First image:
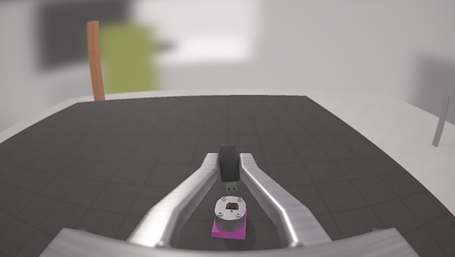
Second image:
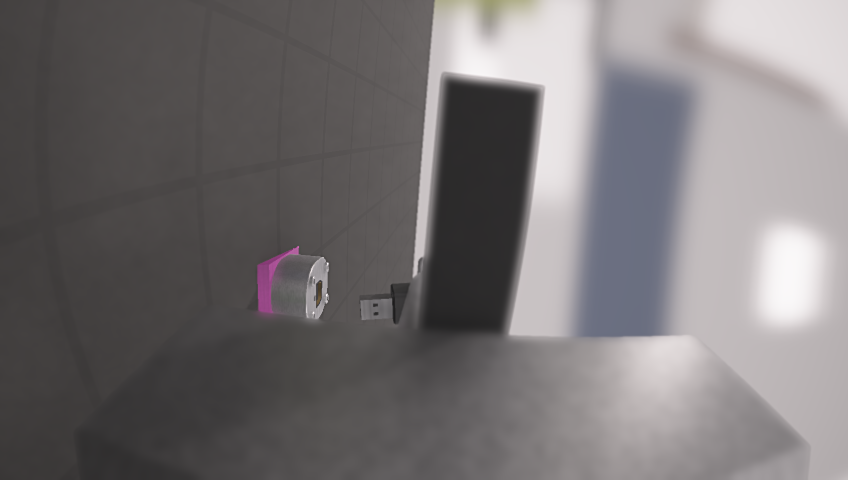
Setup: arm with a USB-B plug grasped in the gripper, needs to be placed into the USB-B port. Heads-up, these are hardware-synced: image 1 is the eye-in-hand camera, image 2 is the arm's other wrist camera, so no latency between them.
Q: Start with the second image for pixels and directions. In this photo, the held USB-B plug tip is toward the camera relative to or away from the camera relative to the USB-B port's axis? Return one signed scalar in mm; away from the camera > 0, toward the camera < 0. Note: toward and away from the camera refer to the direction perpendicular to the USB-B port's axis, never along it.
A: -7.9
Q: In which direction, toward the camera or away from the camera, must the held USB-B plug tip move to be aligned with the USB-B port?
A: Away
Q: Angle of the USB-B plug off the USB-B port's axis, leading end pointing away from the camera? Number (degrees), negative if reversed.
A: -7
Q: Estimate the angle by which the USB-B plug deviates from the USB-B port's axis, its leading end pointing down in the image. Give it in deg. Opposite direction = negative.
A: 9
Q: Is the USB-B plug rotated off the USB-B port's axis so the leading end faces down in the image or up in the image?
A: Down
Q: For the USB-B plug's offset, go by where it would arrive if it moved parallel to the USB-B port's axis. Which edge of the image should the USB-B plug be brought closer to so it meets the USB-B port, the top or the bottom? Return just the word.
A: top
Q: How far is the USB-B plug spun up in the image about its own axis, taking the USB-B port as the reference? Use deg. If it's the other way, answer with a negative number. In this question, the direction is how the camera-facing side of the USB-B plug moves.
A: -6
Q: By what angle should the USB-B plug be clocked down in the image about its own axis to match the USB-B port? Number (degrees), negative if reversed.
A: -6
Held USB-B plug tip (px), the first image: [232, 194]
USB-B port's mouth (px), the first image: [232, 206]
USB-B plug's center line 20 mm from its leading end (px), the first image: [229, 168]
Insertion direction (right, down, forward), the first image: [0.00, 0.96, 0.27]
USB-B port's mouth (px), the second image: [319, 292]
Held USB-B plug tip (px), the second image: [360, 305]
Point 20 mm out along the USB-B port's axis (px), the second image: [368, 297]
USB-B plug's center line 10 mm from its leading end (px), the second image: [386, 304]
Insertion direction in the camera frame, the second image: [-1.00, -0.09, -0.02]
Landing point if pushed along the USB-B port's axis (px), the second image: [313, 300]
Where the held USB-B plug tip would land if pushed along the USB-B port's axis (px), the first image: [231, 212]
